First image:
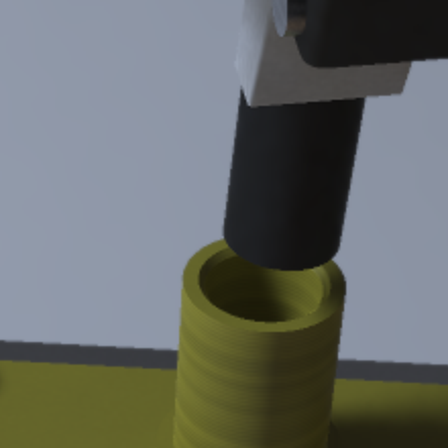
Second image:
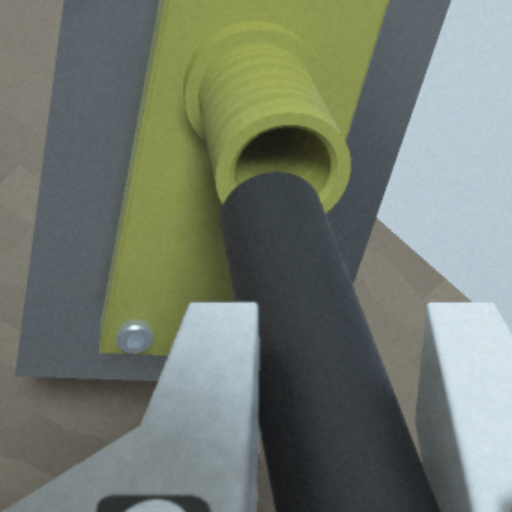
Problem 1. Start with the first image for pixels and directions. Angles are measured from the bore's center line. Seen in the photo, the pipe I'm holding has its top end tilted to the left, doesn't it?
No

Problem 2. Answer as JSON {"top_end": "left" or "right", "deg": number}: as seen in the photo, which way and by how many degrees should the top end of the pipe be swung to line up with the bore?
{"top_end": "left", "deg": 3}

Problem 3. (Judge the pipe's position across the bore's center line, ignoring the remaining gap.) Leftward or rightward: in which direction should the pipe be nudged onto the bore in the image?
Leftward

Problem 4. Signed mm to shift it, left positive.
1 mm

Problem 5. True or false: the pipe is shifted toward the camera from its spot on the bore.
True
